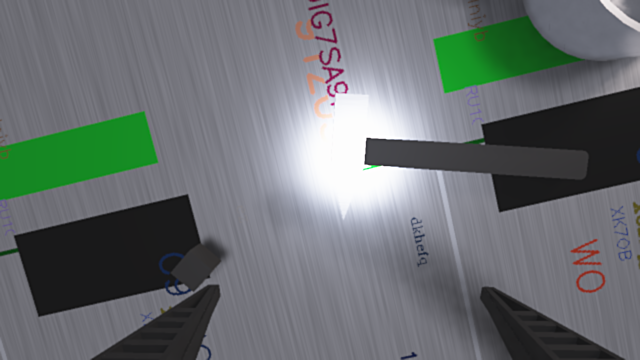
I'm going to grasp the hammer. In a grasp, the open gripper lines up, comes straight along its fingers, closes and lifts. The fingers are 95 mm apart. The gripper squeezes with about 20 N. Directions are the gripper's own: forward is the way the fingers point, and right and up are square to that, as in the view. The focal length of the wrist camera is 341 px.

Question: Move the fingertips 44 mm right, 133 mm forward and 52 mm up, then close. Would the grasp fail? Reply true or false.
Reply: true

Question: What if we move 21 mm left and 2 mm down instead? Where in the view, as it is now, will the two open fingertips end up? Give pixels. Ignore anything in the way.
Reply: (163, 295) and (420, 297)

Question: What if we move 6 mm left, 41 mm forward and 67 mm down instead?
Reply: (244, 345) and (419, 347)

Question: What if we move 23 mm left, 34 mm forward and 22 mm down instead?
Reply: (199, 283) and (395, 285)
